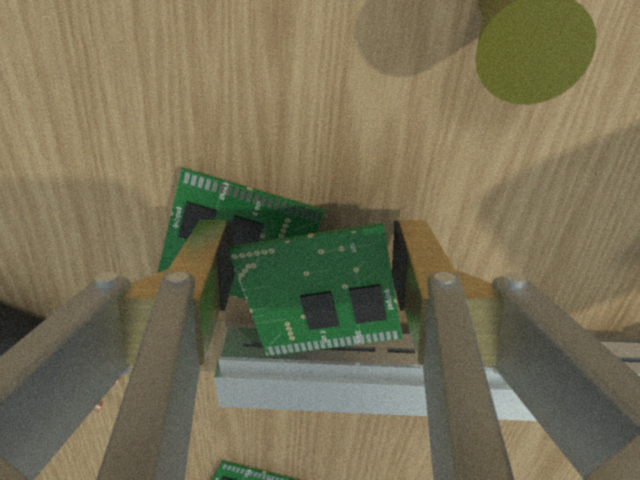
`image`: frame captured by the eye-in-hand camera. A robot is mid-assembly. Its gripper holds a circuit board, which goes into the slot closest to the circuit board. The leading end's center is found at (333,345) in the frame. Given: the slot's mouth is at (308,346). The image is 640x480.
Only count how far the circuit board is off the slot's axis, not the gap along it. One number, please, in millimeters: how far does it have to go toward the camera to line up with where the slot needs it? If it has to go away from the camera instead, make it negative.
-4.3 mm

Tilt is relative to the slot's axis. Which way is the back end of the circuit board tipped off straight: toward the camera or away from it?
The back end is tipped away from the camera.

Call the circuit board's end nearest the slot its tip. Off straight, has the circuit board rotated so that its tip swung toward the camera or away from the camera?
Toward the camera

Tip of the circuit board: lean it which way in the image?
Left

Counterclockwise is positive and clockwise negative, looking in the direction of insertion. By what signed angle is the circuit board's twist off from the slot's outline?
+3°

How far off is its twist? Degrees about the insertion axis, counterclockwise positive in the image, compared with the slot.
+3

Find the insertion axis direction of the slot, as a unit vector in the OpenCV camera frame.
[0.00, 0.76, 0.65]

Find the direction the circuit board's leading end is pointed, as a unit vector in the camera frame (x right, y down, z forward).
[0.19, 0.77, 0.61]

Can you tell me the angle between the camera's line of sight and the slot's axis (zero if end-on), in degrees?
40

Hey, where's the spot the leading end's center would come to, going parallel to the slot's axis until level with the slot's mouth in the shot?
(333,357)

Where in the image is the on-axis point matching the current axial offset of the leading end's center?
(308,335)

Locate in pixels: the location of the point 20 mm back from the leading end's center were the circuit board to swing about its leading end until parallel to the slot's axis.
(334,300)
